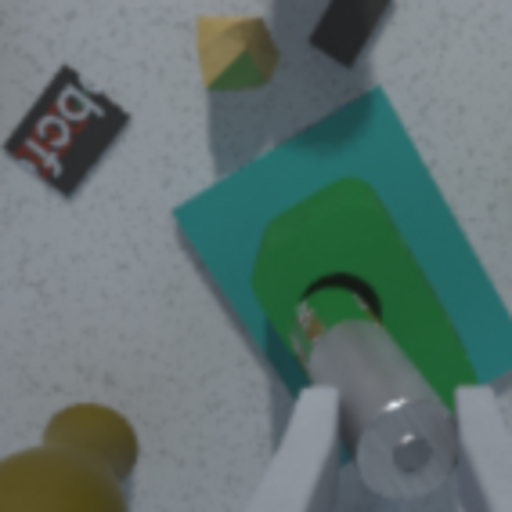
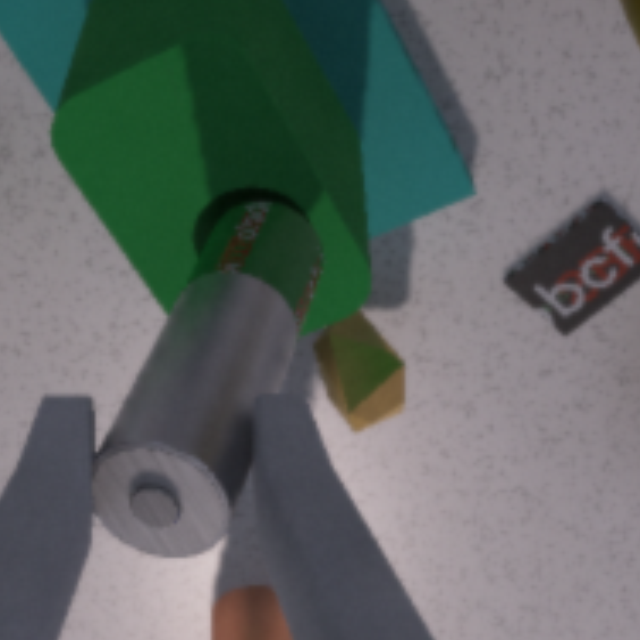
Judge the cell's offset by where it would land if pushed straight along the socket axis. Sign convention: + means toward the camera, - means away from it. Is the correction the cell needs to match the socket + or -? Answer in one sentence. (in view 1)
The correction is +.

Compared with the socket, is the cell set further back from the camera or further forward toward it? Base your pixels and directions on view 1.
Further back

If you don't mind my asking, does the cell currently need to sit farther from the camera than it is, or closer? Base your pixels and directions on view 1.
closer

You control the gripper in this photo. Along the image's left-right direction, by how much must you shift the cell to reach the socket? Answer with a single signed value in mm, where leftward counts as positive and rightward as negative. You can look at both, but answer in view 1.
-2.7 mm

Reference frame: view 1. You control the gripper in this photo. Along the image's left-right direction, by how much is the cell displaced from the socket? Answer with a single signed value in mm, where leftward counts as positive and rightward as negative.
+2.7 mm

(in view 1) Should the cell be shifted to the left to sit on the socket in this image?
No

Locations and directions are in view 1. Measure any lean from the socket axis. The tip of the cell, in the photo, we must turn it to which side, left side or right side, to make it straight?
right

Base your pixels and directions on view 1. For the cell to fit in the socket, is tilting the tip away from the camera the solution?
Yes
